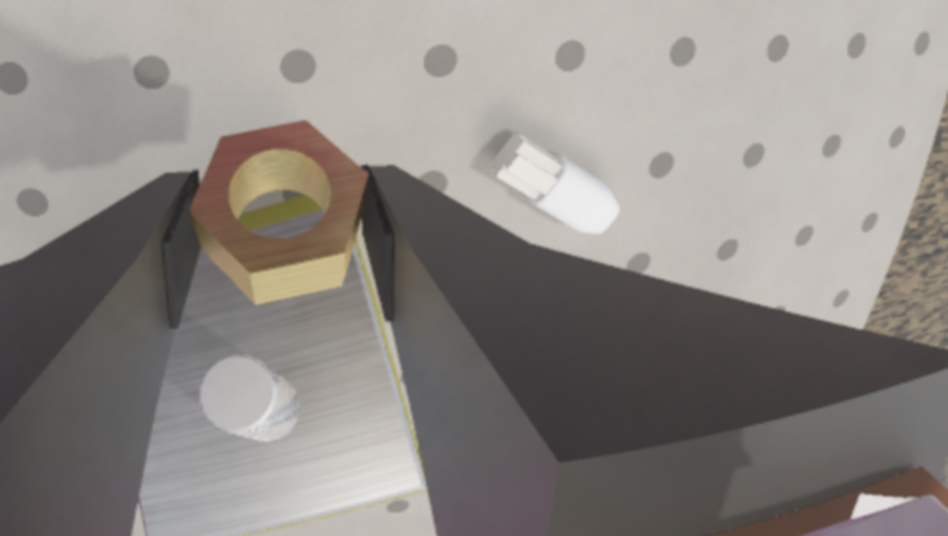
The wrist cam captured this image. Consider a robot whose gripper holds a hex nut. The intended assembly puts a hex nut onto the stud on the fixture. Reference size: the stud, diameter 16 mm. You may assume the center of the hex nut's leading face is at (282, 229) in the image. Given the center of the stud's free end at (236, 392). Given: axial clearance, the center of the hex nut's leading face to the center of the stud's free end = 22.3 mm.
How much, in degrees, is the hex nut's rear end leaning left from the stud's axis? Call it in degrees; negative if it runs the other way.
-10
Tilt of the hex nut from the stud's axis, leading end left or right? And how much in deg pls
Left, 10°
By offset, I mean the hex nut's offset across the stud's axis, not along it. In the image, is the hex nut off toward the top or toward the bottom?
Top
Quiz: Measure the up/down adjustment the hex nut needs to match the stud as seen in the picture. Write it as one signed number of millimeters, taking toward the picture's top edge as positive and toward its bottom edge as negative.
-26 mm
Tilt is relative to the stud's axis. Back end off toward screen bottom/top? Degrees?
Toward screen top, 6°
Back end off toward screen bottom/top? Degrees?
Toward screen top, 6°
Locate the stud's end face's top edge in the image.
(237, 356)
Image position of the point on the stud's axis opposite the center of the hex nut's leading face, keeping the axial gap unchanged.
(202, 374)
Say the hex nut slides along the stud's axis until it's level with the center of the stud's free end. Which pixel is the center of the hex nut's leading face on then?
(304, 266)
